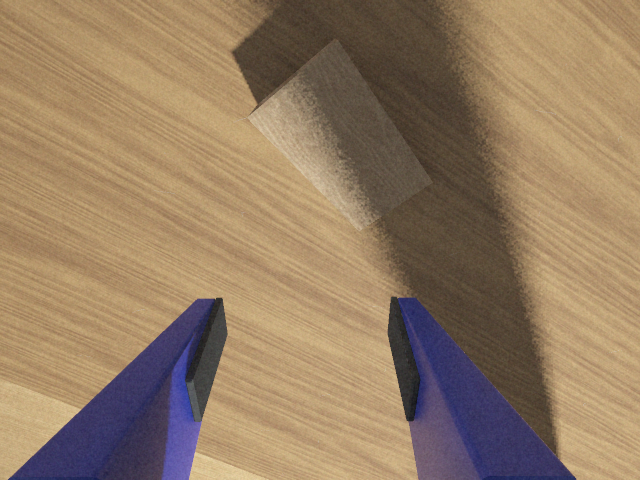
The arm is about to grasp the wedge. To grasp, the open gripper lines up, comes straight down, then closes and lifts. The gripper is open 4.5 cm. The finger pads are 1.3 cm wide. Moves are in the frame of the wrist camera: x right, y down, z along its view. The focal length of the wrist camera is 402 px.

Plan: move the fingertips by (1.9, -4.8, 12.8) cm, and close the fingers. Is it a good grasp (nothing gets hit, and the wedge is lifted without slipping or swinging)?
No.

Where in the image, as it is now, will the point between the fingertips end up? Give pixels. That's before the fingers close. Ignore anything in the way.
(346, 194)

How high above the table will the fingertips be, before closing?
1.1 cm
